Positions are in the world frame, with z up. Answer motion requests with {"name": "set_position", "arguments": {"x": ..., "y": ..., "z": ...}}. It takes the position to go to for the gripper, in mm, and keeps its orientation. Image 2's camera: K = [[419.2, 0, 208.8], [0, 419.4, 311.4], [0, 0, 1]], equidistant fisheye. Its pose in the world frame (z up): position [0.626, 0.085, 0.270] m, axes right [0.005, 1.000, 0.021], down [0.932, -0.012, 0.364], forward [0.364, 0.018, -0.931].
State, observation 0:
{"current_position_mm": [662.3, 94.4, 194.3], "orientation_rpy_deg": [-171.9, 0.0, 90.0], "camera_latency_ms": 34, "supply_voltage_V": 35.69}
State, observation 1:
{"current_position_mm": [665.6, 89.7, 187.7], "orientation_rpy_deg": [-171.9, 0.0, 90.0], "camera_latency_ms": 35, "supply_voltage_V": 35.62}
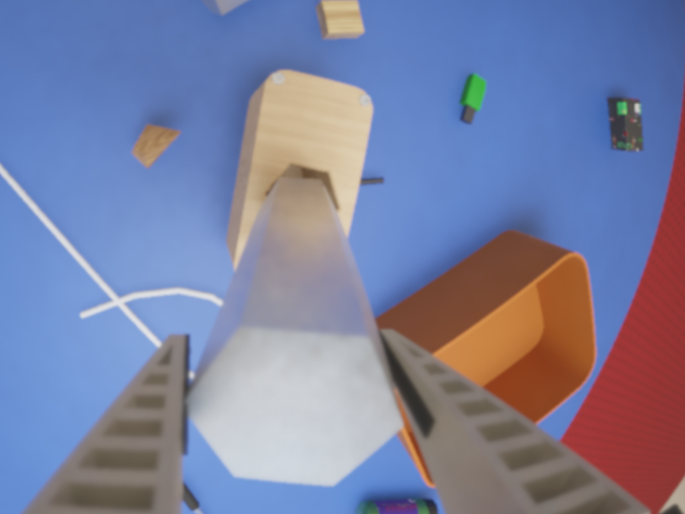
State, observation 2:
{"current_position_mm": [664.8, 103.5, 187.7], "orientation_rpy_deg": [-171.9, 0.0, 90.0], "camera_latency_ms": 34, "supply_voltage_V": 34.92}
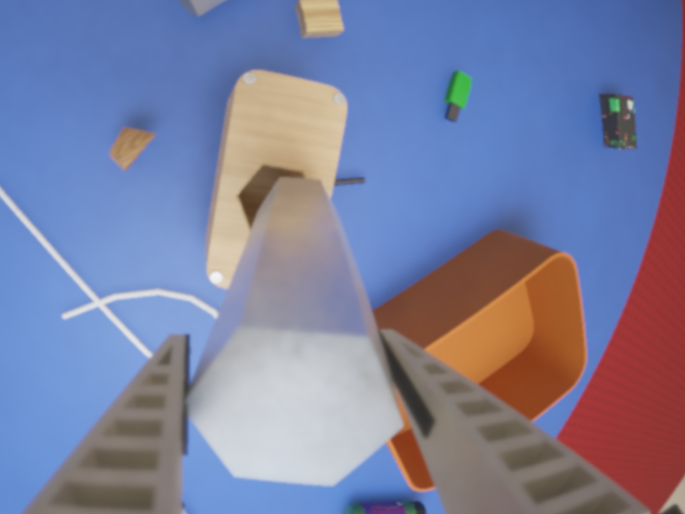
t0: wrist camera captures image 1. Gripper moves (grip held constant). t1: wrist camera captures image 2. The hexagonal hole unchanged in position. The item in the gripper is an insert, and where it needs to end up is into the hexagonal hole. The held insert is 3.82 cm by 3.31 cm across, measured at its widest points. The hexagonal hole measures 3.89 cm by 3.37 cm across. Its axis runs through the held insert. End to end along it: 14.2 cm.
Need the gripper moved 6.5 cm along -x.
{"name": "set_position", "arguments": {"x": 599.8, "y": 103.5, "z": 187.7}}
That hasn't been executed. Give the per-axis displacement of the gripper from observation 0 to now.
[2.5, 9.1, -6.6]
